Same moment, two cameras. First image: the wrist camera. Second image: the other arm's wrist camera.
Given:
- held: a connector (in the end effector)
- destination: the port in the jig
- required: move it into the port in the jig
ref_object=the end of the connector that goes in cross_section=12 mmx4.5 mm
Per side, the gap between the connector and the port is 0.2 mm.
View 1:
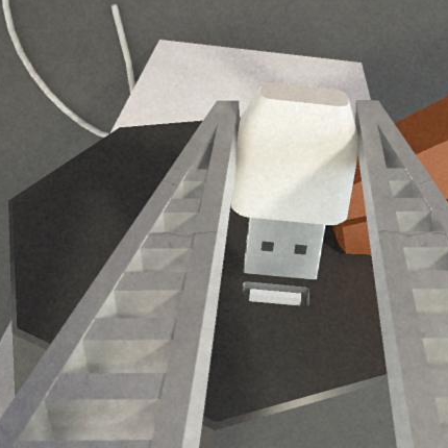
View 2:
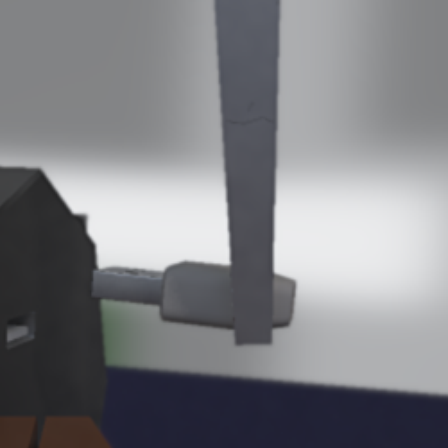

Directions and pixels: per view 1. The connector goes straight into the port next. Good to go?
No. Tilt the connector's rear end 2 deg towards the camera, pivoting on its tip. Move the connector 9.3 mm away from the camera. Then guide it straight in.

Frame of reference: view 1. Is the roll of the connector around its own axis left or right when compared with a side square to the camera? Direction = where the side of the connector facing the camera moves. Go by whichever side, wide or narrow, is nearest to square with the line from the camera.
Right
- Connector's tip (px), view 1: (280, 268)
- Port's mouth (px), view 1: (276, 293)
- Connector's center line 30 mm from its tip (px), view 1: (303, 103)
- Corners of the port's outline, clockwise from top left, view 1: (243, 281), (309, 287), (309, 306), (241, 300)
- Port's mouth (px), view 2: (21, 329)
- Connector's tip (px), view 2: (101, 281)
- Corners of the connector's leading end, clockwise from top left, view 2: (92, 270), (112, 265), (110, 291), (89, 298)
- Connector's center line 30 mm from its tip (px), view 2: (283, 301)
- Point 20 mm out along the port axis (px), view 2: (134, 340)
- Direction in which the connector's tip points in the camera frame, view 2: [-0.96, -0.11, 0.25]
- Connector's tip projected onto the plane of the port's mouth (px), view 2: (24, 275)
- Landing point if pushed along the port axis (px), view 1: (270, 332)

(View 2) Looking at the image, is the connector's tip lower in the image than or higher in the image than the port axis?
Higher

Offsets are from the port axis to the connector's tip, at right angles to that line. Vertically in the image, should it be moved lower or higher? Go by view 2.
Lower
